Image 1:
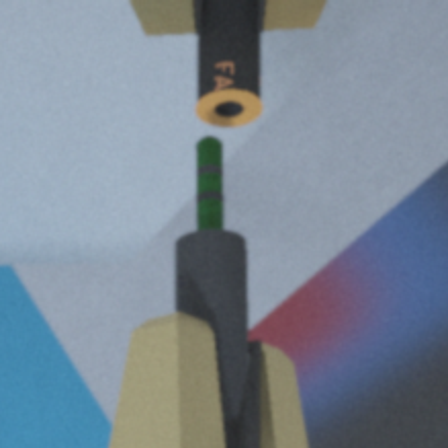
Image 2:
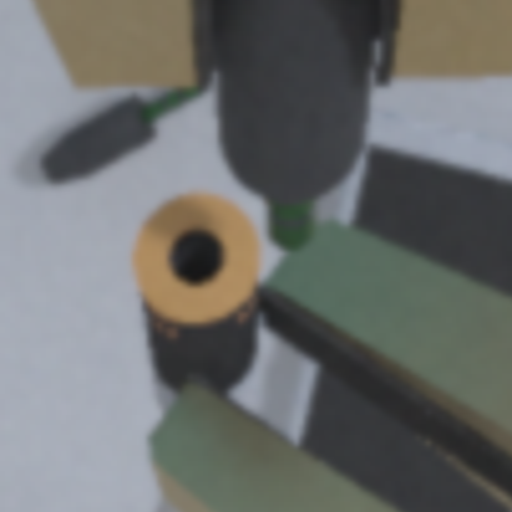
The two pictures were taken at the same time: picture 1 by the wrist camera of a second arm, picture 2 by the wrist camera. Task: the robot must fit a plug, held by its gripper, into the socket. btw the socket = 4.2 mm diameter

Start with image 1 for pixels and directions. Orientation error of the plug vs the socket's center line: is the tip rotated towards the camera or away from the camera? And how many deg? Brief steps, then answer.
If it were straight, the plug would be seen about 62° from end-on
It's seen about 61° from end-on
Its tail end leans 62 - 61 = 1° towards the camera, so its tip points away from the camera
Final answer: 1 degree away
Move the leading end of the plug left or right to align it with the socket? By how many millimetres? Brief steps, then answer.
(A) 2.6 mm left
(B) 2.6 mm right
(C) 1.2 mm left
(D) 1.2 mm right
Tip at (209, 140), socket at (228, 109)
Gap along the axis ≈ 8.0 mm
Pushed straight in, it lands at (209, 82)
Its miss has a component of 19.5 px left
Scale that way ≈ 7.41 px/mm
Offset = 19.5 / 7.41 = 2.6 mm
Final answer: B
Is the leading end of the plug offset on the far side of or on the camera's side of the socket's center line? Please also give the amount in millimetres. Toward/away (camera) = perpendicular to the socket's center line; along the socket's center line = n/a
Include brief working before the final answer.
Image 1: tip at (209, 140), socket at (228, 109)
Image 2: tip at (290, 229), socket at (196, 257)
Let g be the gap along the axis, d the offset away from image 1's camera, and s the offset to the right in image 1
s ≈ -2.6 mm
In image 1 it looks 3.7 mm out along the axis: 0.87 g + 0.5 d + 0.01 s = 3.7
In image 2 it looks 6.5 mm across the axis (right is positive): -0.73 d - 0.69 s = 6.5
Solving: g = 8.0 mm, d = -6.4 mm
Final answer: 6.4 mm to the camera's side
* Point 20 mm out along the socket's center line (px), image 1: (227, 249)
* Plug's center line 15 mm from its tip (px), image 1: (210, 251)
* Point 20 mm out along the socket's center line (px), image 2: (185, 110)
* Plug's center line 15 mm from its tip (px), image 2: (292, 119)
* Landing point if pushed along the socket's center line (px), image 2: (289, 282)
